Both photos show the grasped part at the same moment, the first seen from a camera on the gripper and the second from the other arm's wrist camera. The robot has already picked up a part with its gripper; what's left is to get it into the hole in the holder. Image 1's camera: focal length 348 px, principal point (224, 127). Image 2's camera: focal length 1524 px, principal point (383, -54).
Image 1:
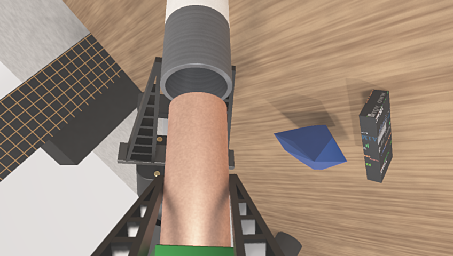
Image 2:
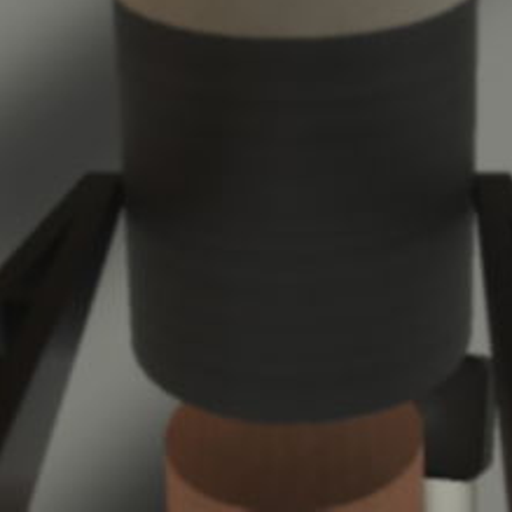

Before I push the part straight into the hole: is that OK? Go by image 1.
Yes. It's lined up and straight, so guide it straight in.
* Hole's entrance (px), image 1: (196, 87)
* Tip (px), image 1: (198, 108)
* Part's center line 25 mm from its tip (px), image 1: (197, 150)
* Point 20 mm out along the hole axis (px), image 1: (196, 118)
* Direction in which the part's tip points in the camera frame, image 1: [-0.02, -0.87, 0.50]
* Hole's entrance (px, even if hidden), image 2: (302, 327)
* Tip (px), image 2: (294, 430)
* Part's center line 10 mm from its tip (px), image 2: (296, 502)
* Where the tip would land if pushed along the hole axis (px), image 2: (292, 332)
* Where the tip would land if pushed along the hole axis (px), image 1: (198, 88)

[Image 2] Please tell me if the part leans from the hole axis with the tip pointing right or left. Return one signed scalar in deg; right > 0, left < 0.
0
